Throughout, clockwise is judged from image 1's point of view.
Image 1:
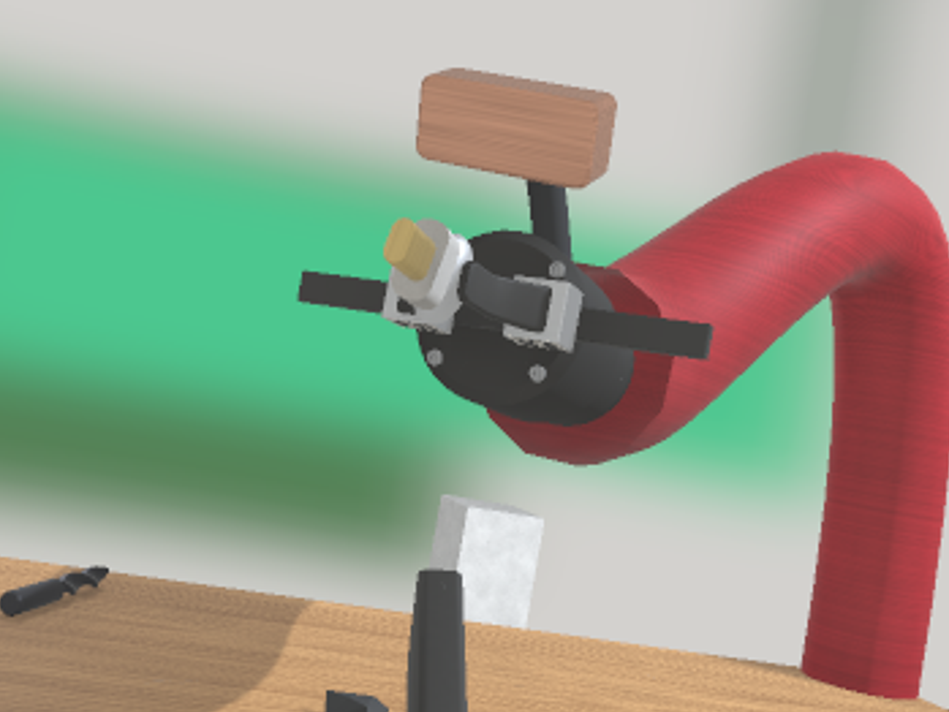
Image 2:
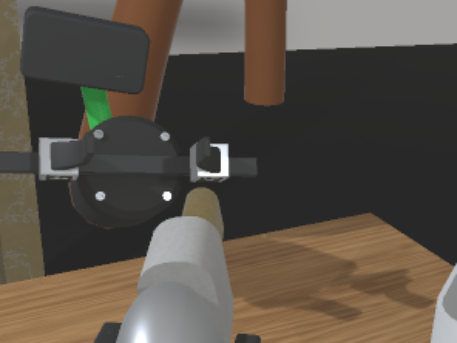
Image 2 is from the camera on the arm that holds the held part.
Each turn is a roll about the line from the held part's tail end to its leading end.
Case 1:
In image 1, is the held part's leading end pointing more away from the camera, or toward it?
Toward
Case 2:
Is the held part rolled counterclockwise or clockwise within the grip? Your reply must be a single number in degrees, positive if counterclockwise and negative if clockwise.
-10
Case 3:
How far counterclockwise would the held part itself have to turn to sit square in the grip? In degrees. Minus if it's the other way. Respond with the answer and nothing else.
10
